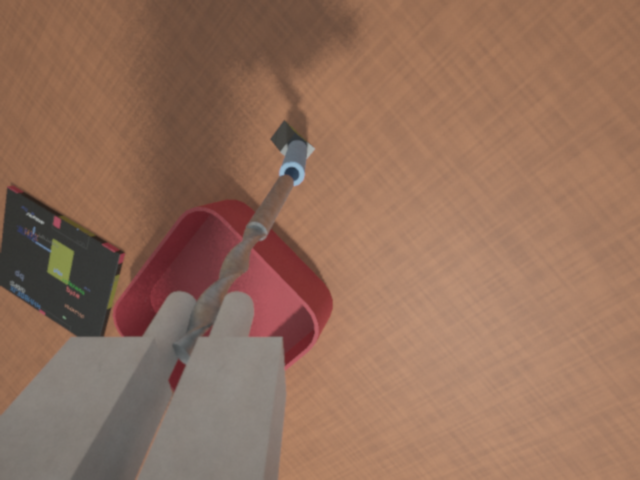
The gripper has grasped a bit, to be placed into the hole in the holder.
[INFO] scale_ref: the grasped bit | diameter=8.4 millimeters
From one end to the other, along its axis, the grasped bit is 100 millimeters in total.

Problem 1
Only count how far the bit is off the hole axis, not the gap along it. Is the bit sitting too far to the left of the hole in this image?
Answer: Yes
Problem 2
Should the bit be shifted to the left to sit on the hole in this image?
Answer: No
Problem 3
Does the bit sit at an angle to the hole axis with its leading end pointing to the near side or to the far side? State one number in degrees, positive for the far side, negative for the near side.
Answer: -9
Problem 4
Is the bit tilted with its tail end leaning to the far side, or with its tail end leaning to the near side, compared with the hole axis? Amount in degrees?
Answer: 9° to the far side
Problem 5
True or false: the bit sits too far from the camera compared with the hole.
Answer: False
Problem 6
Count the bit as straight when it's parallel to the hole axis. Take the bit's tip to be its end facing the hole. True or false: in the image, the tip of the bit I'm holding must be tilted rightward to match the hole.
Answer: False
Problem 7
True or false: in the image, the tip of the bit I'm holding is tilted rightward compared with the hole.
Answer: True
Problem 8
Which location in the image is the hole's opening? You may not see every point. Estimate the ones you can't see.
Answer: (291, 174)
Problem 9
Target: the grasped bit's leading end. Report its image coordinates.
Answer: (286, 182)
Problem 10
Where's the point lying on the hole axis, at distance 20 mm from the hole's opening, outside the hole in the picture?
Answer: (288, 186)
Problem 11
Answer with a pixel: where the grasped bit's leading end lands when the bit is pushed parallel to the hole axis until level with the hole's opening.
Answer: (289, 168)
